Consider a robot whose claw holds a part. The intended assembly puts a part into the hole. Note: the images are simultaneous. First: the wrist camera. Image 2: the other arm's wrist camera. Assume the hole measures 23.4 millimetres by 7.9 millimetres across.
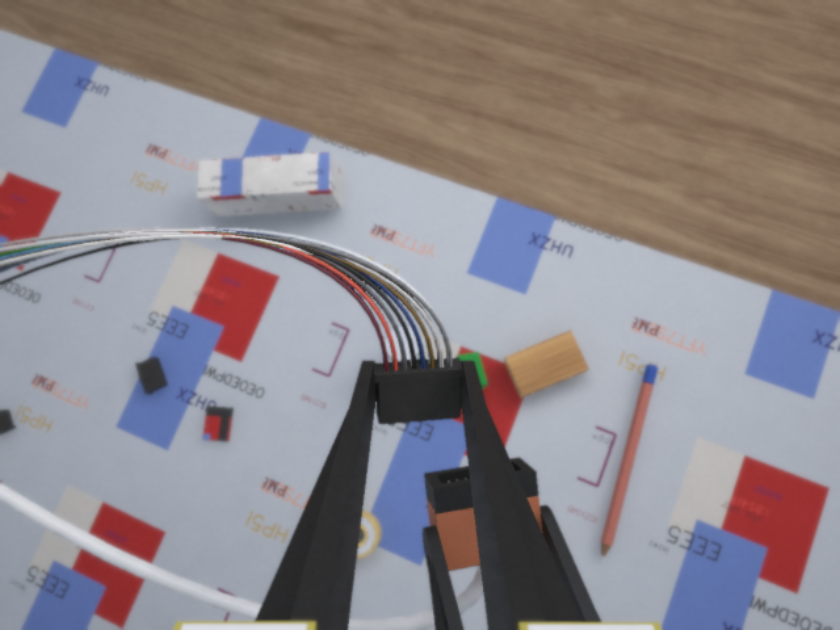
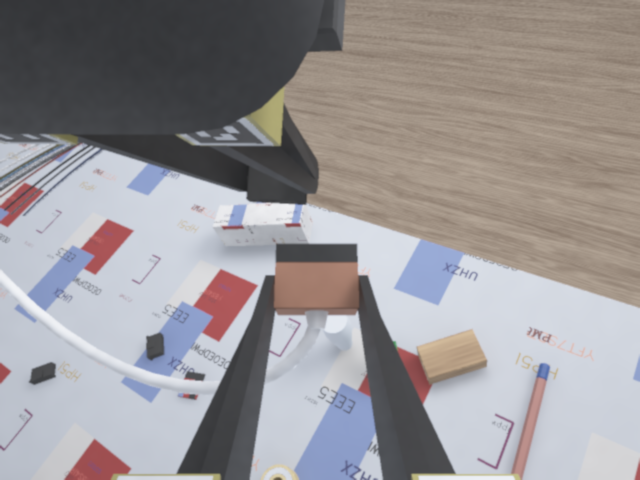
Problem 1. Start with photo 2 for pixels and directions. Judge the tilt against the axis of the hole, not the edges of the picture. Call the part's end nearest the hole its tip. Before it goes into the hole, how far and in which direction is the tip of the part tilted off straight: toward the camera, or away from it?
16° away from the camera

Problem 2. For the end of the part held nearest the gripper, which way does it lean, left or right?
right

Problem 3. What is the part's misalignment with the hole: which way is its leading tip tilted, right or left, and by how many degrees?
Left, 3 degrees

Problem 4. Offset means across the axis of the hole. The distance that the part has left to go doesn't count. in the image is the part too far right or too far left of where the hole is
too far left

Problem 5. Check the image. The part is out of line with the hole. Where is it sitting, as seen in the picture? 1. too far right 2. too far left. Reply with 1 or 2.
2

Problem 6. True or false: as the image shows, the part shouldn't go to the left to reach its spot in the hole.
True
